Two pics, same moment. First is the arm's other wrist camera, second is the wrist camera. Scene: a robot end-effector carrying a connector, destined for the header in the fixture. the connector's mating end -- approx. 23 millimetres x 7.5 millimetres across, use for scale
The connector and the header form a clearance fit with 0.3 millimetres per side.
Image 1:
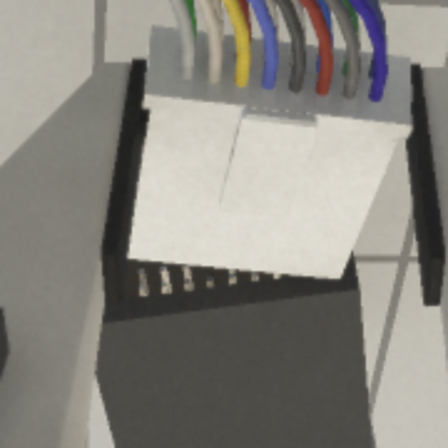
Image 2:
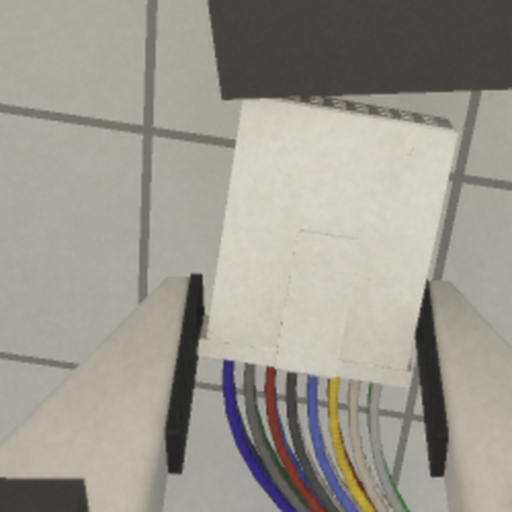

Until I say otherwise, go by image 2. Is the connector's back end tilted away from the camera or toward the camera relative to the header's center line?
Toward
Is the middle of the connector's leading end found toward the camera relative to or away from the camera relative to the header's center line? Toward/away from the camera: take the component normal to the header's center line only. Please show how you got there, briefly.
Image 2: leading end at (350, 105), header at (370, 67)
Image 1: leading end at (235, 240), header at (218, 259)
Let g be the gap along the axis, d the offset away from image 2's camera, and s the offset to the right in image 2
s ≈ -2.4 mm
In image 2 it looks 3.9 mm out along the axis: 0.93 g - 0.37 d = 3.9
In image 1 it looks 1.8 mm out along the axis: 0.71 g + 0.7 d + 0.11 s = 1.8
Solving: g = 3.8 mm, d = -0.9 mm
=> Toward
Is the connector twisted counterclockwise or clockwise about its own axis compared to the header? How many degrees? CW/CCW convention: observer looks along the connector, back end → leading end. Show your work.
Across its leading end, its midline runs from (245, 87) to (454, 124)
Matched to the header, that would run from (246, 85) to (454, 126)
So it's rolled about 6° clockwise
=> Clockwise, 6°
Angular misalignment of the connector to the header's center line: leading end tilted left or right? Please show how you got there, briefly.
Leading end at (350, 105)
20 mm back along its center line: (318, 279)
If it were straight, that would be at (362, 263)
The difference has a component of 43.6 px left
At about 8.61 px/mm, that's 43.6 / 8.61 = 5.1 mm
Its back end leans asin(5.1 / 20) = 15° that way, so its leading end points right
=> Right
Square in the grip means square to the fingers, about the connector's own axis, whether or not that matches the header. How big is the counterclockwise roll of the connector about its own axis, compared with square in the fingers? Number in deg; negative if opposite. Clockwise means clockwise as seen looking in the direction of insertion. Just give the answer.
-1
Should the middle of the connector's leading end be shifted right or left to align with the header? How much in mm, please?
Right, 2.4 mm
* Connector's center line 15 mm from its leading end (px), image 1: (256, 164)
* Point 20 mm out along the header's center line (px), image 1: (195, 122)
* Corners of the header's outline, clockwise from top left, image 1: (112, 248), (319, 221), (327, 271), (112, 300)
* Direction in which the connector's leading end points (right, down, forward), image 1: [-0.19, 0.59, 0.79]
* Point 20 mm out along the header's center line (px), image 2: (380, 229)
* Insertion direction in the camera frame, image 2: [-0.07, -0.83, -0.55]
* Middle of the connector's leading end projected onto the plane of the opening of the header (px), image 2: (348, 72)
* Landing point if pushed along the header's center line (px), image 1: (239, 264)
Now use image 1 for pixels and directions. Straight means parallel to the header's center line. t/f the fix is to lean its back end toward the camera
false
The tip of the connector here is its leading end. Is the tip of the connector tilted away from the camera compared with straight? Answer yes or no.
yes
